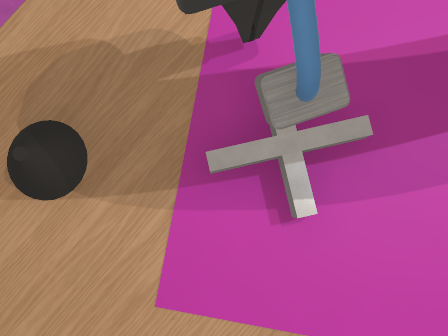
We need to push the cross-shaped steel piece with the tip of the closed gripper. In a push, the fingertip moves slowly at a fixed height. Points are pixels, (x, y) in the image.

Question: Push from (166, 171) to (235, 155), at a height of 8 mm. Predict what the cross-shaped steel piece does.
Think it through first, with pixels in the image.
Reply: In the image, it goes mostly right.
The center of mass is at (287, 145).
The push's line passes through the center of mass.
Pushing right, through the center of mass, slides it with almost no turn.
Answer: It slides along with almost no turn.
